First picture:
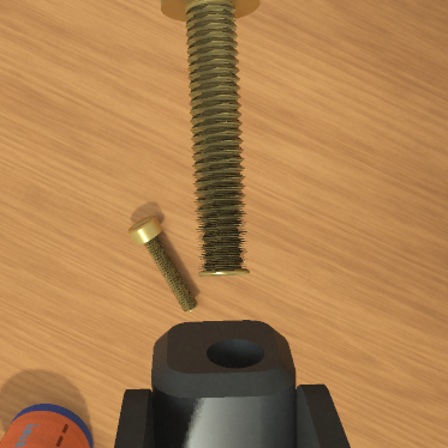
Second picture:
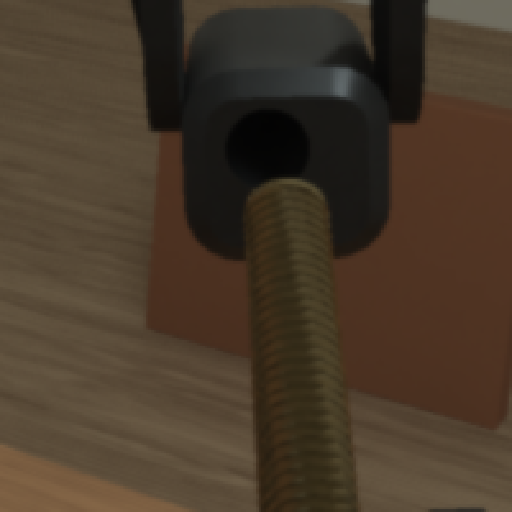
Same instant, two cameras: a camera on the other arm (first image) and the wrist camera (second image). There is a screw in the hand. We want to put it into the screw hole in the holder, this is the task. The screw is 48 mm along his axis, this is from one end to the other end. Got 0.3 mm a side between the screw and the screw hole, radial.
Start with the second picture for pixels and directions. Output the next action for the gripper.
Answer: Tilt the screw's tail end 23° nearer to the camera, pivoting on its tip. Shift the screw 1.2 mm to the left and 2.2 mm nearer to the camera. Then slide it straight in.
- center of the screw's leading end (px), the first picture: (223, 275)
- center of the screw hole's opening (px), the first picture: (235, 353)
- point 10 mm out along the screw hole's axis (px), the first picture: (233, 291)
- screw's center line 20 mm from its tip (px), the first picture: (217, 141)
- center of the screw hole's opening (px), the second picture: (267, 149)
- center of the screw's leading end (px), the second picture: (285, 208)
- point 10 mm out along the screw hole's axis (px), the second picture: (270, 181)
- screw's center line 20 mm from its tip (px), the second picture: (298, 370)
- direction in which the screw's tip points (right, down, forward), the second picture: [-0.01, -0.60, 0.80]
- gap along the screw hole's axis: 11.6 mm
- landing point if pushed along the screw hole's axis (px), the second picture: (281, 169)
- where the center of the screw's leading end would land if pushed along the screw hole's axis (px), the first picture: (225, 346)

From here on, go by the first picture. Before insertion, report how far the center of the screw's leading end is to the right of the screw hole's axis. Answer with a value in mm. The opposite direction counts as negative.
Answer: -1.4

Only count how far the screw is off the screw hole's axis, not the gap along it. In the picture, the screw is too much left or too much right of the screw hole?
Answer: Too much left
